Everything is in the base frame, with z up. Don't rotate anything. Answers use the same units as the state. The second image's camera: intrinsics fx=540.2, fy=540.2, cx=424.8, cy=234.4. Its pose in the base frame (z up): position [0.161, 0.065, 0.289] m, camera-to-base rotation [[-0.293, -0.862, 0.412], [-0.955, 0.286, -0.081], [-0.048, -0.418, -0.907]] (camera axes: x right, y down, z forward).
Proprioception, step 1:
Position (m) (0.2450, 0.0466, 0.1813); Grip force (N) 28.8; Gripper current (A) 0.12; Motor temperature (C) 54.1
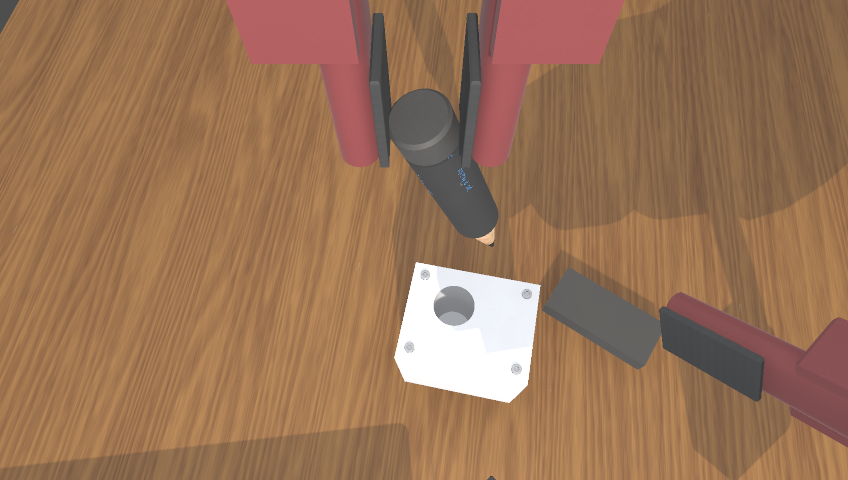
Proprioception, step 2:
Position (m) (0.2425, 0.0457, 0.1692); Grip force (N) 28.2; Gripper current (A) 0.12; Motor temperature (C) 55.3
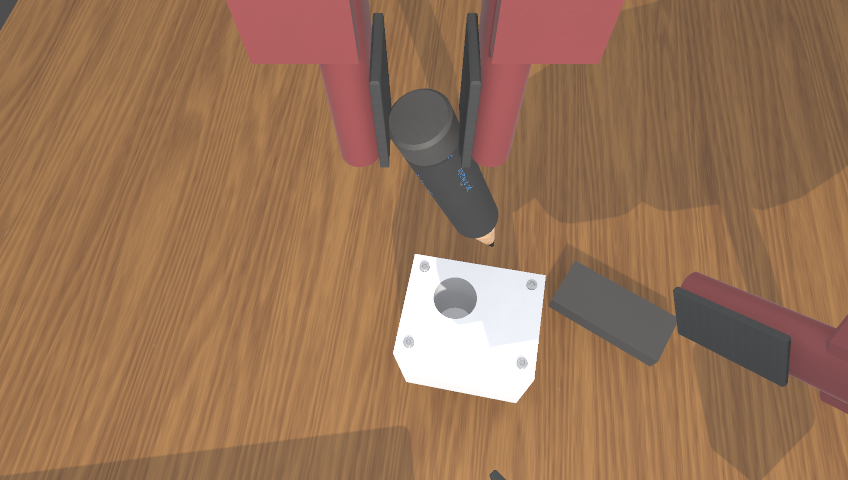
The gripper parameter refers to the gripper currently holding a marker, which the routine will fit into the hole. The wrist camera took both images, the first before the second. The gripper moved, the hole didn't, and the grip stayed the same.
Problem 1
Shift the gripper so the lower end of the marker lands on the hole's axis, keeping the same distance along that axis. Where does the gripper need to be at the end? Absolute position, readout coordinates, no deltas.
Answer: (0.2253, 0.0684, 0.1692)
